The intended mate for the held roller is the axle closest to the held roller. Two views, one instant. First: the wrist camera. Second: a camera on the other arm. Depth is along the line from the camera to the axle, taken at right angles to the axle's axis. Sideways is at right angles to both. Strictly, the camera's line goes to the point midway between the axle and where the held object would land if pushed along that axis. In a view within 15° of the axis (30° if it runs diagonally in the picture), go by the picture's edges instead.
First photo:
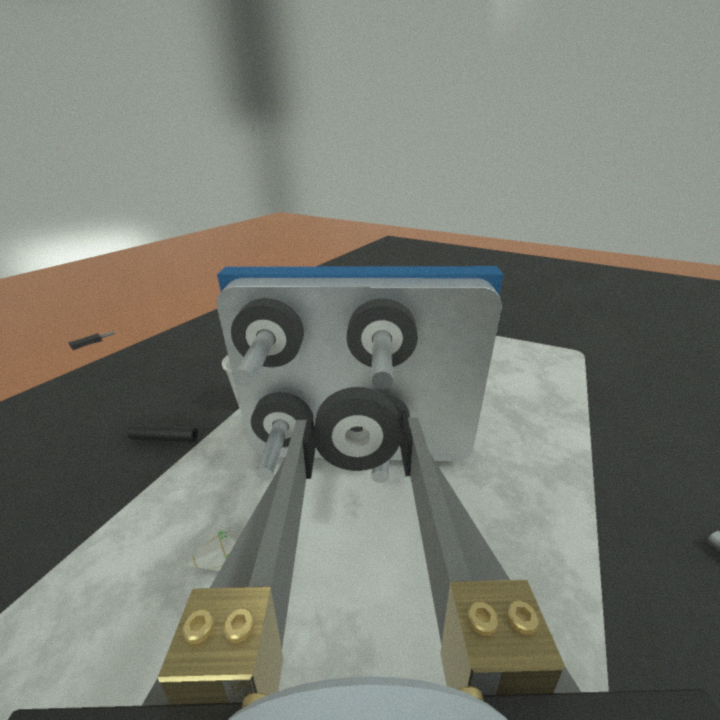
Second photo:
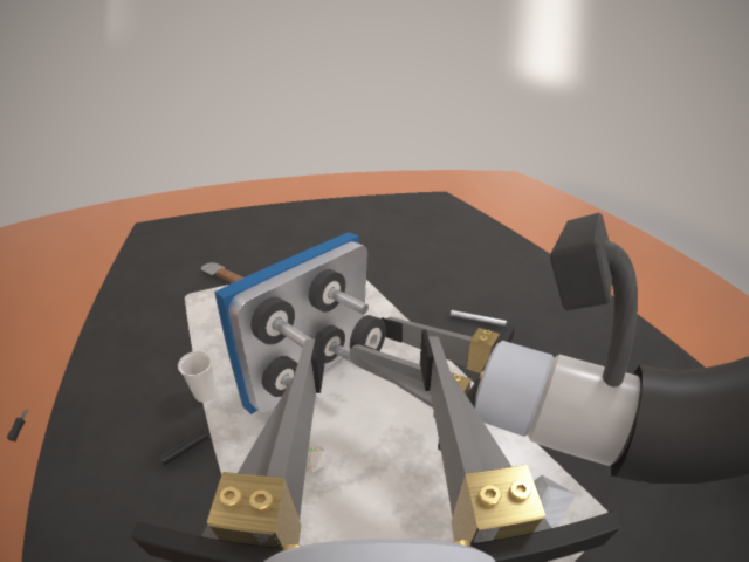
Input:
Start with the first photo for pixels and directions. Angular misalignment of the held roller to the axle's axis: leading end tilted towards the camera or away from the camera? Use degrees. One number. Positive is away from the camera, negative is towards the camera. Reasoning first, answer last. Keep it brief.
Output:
If it were straight, the held roller would be seen about 41° from end-on
It's seen about 35° from end-on
Its back end leans 41 - 35 = 6° towards the camera, so its leading end points away from the camera
Final answer: +6
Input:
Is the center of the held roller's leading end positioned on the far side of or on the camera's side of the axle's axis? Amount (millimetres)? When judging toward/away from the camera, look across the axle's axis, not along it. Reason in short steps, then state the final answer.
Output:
The first photo: leading end at (357, 422), axle at (382, 380)
The second photo: leading end at (362, 336), axle at (365, 309)
Let g be the gap along the axis, d the offset away from the first photo's camera, and s the offset to the right in the first photo
s ≈ -10.0 mm
In the first photo it looks 17.9 mm out along the axis: 0.57 g + 0.82 d + 0.05 s = 17.9
In the second photo it looks 7.8 mm out along the axis: 0.86 g + 0.32 d + 0.39 s = 7.8
Solving: g = 7.1 mm, d = 17.5 mm
Final answer: far side, 17.5 mm
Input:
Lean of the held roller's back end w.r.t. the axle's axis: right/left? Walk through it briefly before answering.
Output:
Leading end at (357, 422)
10 mm back along its center line: (357, 436)
If it were straight, that would be at (356, 438)
The difference has a component of 1.5 px right
At about 2.45 px/mm, that's 1.5 / 2.45 = 0.6 mm
Its back end leans asin(0.6 / 10) = 3° that way, so its leading end points left
Final answer: right
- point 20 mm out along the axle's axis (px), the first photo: (382, 410)
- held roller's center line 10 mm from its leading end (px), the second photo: (373, 340)
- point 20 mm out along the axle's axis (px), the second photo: (385, 319)
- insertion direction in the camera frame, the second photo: [-0.79, -0.34, 0.51]
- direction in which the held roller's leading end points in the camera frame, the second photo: [-0.83, -0.22, 0.52]
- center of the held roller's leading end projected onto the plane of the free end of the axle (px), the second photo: (356, 332)
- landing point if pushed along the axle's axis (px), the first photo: (358, 411)
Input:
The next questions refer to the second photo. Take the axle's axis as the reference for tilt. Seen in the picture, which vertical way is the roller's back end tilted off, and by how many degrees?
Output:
Up, 7°
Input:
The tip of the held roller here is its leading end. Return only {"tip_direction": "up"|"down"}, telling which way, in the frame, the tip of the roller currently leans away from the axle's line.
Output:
{"tip_direction": "down"}
